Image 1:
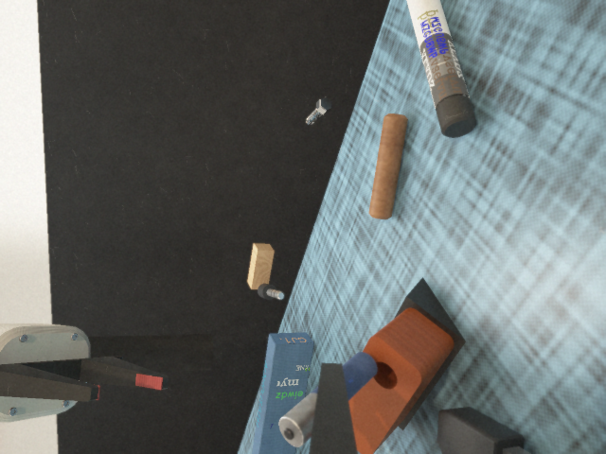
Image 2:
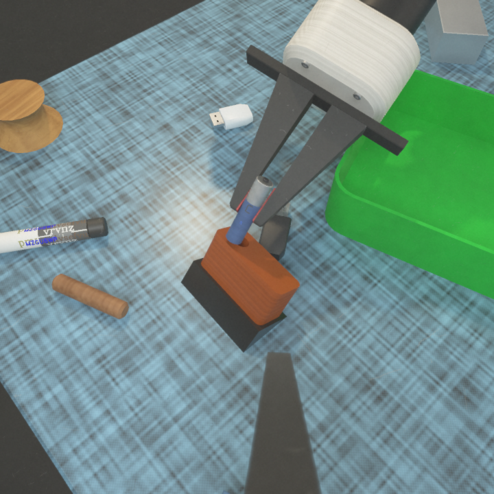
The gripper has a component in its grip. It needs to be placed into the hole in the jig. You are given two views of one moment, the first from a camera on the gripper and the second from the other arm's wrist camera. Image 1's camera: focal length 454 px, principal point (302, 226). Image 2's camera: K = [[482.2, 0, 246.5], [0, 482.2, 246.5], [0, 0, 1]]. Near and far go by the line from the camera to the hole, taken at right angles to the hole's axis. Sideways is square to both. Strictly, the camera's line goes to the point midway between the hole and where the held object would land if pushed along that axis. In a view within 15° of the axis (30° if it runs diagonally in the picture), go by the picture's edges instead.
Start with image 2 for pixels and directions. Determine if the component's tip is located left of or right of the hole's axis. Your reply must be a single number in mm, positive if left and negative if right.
+4
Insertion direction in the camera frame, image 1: [0.66, -0.27, 0.71]
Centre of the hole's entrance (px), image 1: (384, 375)
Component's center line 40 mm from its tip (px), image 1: (298, 425)
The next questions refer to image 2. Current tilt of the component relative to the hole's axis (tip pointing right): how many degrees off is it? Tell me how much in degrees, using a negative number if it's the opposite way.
-1
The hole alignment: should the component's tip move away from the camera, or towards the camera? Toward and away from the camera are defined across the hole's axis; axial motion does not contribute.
Away
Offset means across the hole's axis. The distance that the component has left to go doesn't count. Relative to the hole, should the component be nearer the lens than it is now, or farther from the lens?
Farther
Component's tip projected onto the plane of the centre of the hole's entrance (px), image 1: (369, 360)
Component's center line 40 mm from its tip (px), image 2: (262, 186)
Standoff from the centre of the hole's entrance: 3 mm
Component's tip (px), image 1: (366, 363)
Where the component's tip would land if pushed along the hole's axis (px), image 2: (231, 242)
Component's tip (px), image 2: (233, 239)
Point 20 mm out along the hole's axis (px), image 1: (353, 403)
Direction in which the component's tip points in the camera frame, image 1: [0.64, -0.28, 0.71]
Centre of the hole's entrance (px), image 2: (240, 240)
